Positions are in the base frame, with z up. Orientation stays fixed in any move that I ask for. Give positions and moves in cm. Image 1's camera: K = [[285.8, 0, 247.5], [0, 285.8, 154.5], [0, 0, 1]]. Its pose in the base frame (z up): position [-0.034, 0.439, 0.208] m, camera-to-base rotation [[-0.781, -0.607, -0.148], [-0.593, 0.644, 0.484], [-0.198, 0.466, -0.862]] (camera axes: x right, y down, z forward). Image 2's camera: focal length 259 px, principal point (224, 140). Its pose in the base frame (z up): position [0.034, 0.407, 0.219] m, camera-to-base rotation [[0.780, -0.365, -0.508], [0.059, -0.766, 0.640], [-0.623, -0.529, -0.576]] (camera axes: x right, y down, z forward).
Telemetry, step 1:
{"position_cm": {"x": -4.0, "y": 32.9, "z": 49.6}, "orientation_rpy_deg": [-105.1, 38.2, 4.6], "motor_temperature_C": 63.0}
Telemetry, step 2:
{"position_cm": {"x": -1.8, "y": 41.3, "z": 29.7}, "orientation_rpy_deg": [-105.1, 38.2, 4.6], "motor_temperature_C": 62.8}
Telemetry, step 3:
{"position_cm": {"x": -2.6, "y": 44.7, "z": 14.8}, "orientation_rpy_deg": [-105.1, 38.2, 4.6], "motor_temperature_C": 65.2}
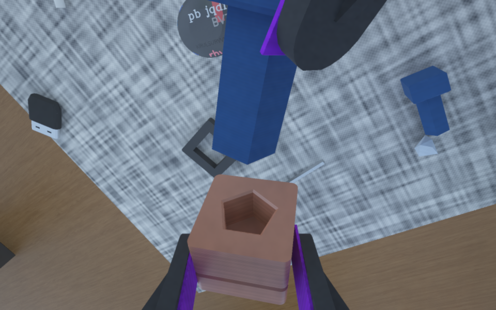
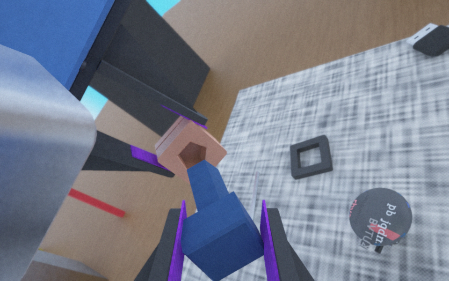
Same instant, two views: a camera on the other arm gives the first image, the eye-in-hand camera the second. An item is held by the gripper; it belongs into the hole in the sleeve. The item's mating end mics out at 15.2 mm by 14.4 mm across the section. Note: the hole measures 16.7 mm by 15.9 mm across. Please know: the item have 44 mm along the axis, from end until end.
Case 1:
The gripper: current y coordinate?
44.7 cm
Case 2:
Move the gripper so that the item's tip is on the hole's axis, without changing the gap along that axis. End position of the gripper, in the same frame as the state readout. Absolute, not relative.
{"x": -2.6, "y": 44.7, "z": 14.6}
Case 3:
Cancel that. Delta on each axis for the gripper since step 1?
{"x": 1.4, "y": 11.8, "z": -34.8}
